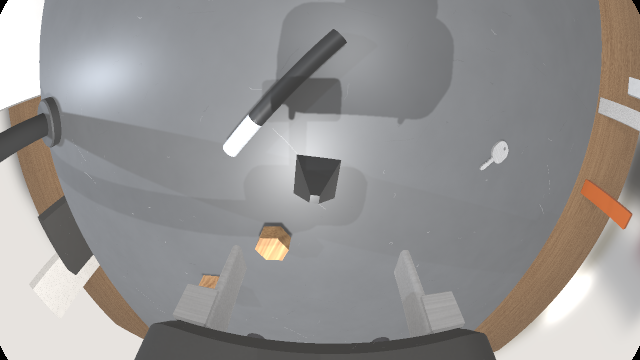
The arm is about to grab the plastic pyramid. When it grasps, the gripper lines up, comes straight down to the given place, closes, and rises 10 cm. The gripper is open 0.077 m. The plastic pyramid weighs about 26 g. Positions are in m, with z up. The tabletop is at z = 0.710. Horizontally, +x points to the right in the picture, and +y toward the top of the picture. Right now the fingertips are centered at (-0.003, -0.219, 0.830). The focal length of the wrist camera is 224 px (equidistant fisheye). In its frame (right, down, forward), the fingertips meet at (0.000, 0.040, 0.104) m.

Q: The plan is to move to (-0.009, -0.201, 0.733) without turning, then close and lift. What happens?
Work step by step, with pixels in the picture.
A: Open fingertips: (269, 155) and (362, 157)
Their height above the table: 0.023 m
Way in: clear.
Between the pads: nothing. They close 0.009 m to the side of it.
Answer: The fingers miss it, and close on air.

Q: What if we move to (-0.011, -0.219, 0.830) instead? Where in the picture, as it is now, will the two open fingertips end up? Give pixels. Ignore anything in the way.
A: (229, 256) and (380, 263)

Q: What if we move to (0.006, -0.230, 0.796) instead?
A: (275, 231) and (393, 233)
